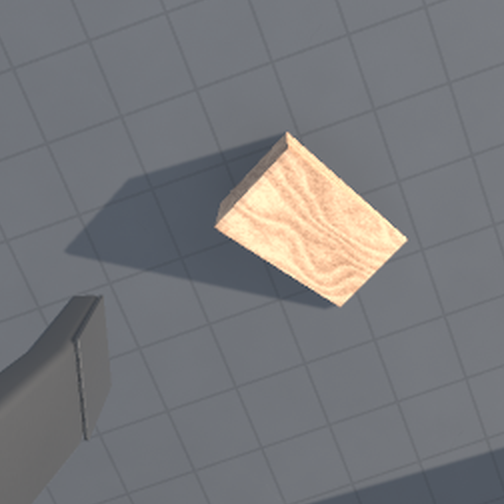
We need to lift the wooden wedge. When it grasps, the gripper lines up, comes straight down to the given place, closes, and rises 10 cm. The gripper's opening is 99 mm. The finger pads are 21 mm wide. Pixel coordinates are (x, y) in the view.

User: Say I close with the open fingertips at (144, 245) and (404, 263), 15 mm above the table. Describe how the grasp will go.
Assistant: It slips out of the fingers as they lift.
